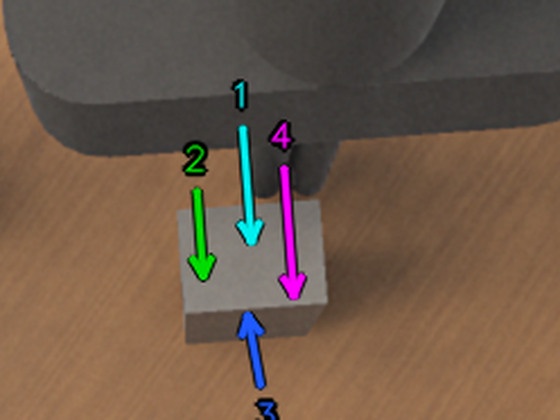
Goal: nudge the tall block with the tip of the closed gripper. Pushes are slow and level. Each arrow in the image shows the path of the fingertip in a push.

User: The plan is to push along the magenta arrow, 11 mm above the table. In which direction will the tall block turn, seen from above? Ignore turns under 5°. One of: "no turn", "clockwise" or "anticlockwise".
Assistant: clockwise
